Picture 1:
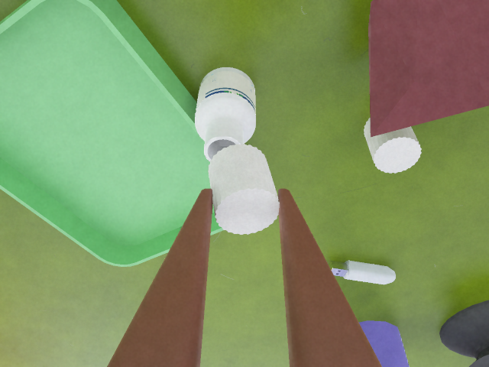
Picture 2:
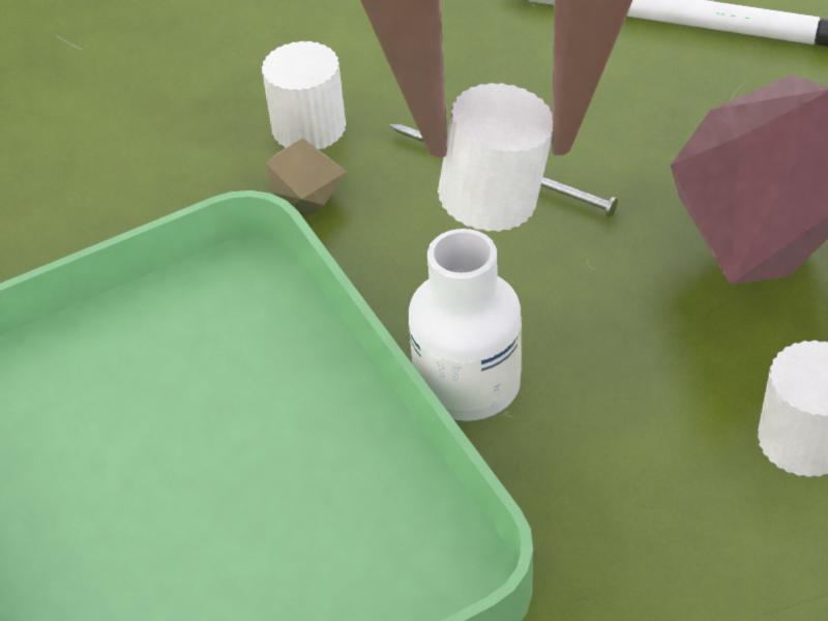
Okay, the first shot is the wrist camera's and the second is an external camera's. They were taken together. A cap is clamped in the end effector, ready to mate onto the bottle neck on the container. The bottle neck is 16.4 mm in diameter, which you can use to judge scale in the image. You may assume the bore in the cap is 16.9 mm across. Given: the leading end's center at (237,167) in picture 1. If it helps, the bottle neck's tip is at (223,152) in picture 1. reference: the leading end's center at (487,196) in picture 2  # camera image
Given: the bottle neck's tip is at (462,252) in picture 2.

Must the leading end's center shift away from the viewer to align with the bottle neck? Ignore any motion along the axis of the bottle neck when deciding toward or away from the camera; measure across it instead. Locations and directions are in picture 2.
No

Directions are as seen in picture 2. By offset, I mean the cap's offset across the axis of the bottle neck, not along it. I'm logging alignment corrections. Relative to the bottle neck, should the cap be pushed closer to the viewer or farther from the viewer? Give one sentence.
It should be pushed closer to the viewer.
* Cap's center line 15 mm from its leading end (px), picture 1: (243,194)
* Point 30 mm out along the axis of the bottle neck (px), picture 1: (220,204)
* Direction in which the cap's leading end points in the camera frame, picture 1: [-0.16, -0.68, 0.71]
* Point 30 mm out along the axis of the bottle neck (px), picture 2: (458,157)
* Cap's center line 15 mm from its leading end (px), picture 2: (497,147)
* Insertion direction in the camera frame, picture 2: [0.05, 0.67, 0.74]
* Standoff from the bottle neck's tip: 14.3 mm
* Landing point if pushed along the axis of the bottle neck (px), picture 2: (488,240)
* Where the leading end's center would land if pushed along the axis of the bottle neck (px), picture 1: (238,144)

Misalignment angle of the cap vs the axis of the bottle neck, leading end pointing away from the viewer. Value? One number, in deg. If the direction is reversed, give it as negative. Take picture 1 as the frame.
+1
